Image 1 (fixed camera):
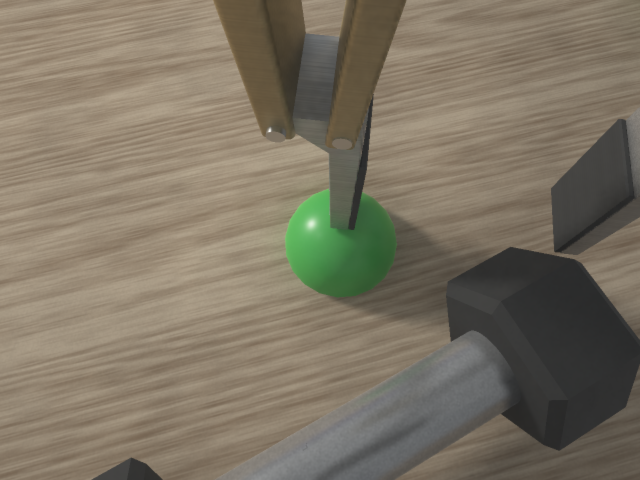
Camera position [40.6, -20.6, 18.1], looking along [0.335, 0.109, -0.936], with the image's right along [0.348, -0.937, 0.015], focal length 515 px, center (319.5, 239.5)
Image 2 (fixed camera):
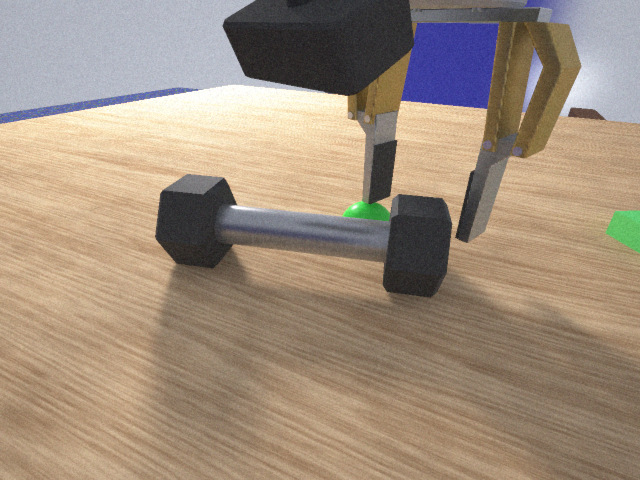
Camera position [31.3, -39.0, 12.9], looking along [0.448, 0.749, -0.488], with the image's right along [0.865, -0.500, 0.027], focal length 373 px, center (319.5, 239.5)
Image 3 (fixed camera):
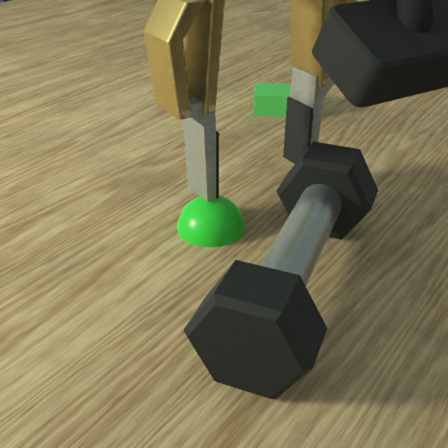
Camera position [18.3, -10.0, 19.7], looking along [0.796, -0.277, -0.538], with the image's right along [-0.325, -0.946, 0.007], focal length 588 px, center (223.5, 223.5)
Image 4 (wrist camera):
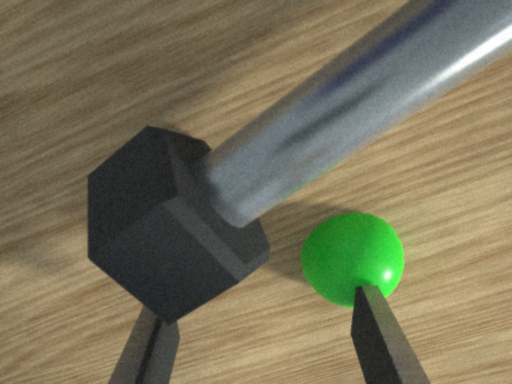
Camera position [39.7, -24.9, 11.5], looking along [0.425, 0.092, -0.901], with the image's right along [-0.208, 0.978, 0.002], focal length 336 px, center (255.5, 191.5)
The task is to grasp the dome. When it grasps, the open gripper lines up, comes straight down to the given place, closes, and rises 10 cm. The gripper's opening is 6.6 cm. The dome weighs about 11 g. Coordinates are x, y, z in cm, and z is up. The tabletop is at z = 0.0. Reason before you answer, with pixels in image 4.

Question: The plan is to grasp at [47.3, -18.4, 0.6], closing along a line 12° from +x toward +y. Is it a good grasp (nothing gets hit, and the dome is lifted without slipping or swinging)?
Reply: Open fingertips: [361, 328] and [387, 197]
Their height above the table: 0.6 cm
Way in: clear.
The fingers overlap it by 1.5 cm from their tips.
Width at the pads: 3.9 cm
Once gripped, the pads press on it about 20° from head-on.
Weight: about 11 g
Center of mass: [355, 267], 0.8 cm horizontally from the middle of where it's gripped
The pads can hold that.
Answer: Yes
